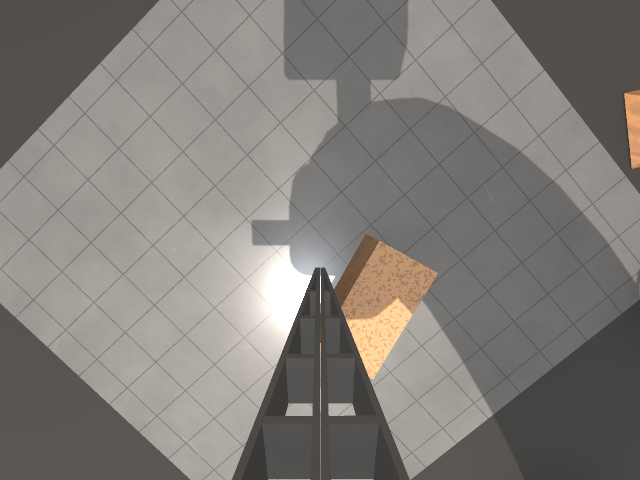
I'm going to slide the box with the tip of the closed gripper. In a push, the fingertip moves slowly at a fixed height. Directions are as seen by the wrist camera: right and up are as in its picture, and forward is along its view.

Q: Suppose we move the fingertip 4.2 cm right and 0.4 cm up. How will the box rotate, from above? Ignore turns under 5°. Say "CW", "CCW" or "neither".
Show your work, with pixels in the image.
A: The push goes from [320, 279] to [391, 272].
In the image, it goes mostly right.
The center of mass is at [368, 299].
The push's line passes above the center of mass.
Pushing right, above the center of mass, turns it clockwise.
Answer: CW

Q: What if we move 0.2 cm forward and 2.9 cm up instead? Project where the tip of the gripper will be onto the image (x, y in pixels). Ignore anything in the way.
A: [320, 231]

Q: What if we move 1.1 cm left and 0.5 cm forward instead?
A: [301, 278]

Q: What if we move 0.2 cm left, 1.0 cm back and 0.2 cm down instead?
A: [315, 286]

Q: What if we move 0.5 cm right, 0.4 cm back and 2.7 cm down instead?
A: [328, 326]
